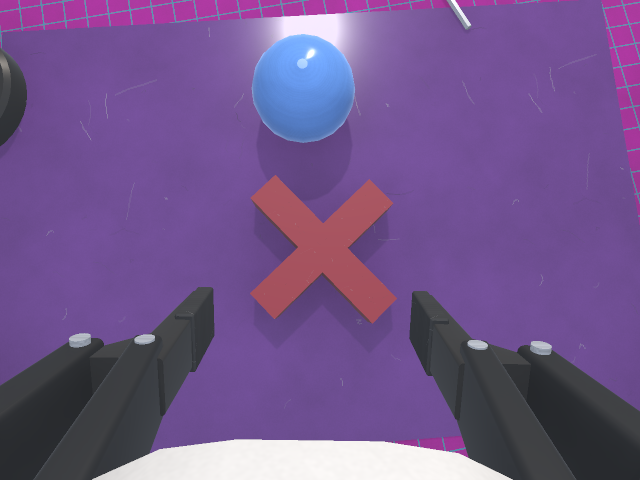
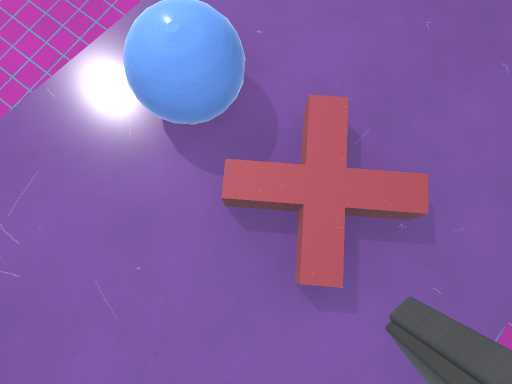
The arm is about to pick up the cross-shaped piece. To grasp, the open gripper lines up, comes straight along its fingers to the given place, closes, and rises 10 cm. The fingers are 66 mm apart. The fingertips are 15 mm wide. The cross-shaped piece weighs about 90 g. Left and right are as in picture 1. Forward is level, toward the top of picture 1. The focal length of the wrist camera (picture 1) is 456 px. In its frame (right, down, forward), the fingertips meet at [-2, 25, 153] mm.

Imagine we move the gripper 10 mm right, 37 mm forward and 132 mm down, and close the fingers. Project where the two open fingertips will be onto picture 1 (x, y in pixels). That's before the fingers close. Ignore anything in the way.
[275, 249] and [379, 252]

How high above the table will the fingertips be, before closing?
15 mm

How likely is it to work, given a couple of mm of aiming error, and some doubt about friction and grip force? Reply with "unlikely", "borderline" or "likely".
likely
